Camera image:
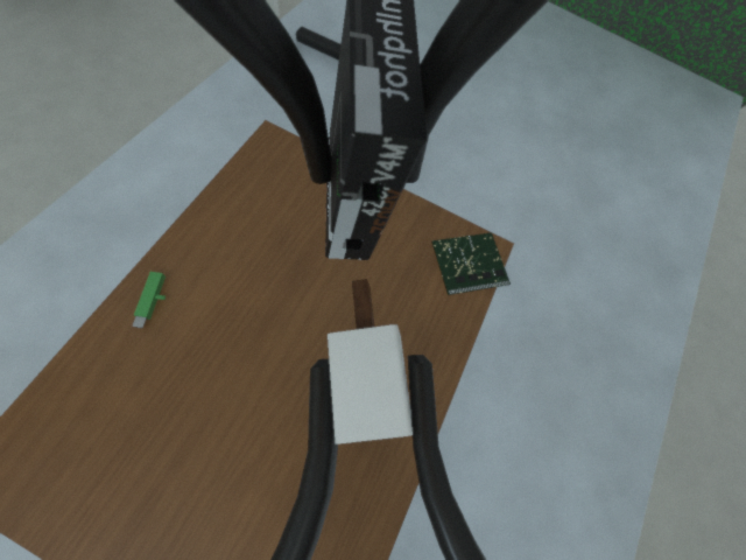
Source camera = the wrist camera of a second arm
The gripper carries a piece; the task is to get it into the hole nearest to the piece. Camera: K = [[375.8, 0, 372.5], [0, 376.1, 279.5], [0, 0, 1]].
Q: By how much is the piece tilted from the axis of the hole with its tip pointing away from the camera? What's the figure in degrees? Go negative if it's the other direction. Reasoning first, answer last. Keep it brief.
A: If it were straight, the piece would be seen about 71° from end-on
It's seen about 71° from end-on
Its back end leans 71 - 71 = 0°
Answer: 0
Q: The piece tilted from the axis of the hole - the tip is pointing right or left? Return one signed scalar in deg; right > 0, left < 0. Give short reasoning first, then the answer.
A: Tip at [361, 283]
30 mm back along its center line: [375, 416]
If it were straight, that would be at [363, 416]
The difference has a component of 11.6 px right
At about 4.71 px/mm, that's 11.6 / 4.71 = 2.5 mm
Its back end leans asin(2.5 / 30) = 5° that way, so its tip points left
Answer: -5
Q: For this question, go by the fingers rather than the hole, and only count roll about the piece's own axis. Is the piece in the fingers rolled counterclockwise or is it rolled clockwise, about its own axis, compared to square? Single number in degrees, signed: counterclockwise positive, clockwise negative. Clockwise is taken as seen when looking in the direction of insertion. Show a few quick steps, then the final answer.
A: Across its tip, its midline runs from [353, 284] to [368, 282]
Square in the fingers, that would run from [353, 284] to [368, 282]
So it's rolled about 0°
Answer: 0
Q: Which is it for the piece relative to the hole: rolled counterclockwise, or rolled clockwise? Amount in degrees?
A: counterclockwise, 18 degrees
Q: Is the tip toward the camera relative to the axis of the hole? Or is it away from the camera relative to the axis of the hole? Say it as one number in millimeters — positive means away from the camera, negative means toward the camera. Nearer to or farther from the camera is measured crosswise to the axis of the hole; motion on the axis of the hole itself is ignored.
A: -0.7
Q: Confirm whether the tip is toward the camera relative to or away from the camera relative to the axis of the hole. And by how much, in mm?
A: toward, 0.7 mm
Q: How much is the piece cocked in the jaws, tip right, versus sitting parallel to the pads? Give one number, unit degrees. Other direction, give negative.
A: -5
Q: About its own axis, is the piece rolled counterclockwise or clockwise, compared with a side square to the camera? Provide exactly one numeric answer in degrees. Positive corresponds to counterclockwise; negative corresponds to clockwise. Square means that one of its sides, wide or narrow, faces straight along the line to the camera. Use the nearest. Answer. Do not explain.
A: 7
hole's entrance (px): [352, 244]
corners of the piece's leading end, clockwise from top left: [351, 280], [367, 278], [370, 285], [355, 287]
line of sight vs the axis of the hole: 65 degrees
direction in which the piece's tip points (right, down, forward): [-0.11, -0.94, 0.33]
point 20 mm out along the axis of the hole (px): [353, 323]
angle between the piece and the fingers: 5 degrees
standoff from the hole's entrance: 10.4 mm
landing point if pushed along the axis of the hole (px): [360, 243]
